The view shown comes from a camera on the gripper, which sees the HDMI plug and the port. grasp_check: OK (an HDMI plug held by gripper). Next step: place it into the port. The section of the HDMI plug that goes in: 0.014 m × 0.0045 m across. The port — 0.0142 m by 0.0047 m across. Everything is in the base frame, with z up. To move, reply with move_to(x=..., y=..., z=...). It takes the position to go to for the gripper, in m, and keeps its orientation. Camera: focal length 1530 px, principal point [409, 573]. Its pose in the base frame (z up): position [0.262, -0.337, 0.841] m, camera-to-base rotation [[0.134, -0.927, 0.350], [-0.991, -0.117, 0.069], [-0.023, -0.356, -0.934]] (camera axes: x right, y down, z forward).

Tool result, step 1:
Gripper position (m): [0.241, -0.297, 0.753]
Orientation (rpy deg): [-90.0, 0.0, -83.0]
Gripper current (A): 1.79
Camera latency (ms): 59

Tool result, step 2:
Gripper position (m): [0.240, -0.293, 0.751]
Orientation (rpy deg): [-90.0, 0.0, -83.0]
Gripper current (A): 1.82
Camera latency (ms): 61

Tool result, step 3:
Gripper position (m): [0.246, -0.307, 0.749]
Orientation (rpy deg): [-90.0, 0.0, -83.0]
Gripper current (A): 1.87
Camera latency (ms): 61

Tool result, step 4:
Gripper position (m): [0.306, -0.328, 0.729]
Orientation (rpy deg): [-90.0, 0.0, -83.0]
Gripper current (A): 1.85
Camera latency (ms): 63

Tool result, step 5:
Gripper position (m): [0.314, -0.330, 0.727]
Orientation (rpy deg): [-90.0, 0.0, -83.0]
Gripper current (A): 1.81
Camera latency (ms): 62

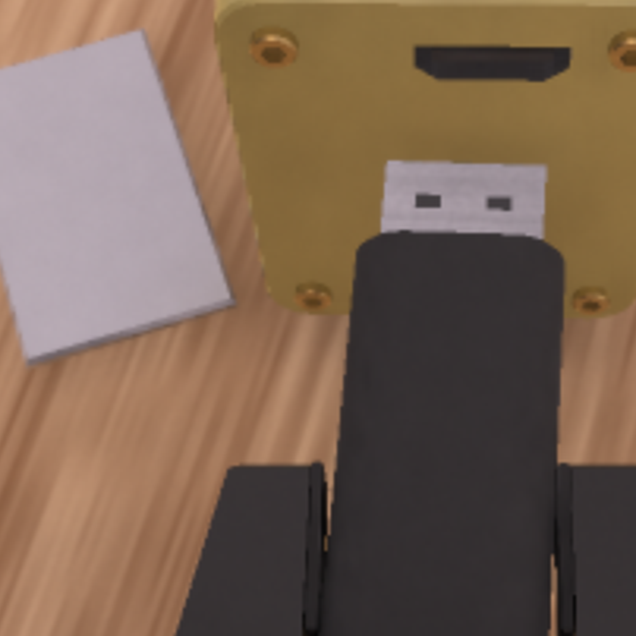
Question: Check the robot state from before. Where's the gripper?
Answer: [0.314, -0.330, 0.727]
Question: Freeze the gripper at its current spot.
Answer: move_to(x=0.314, y=-0.330, z=0.727)
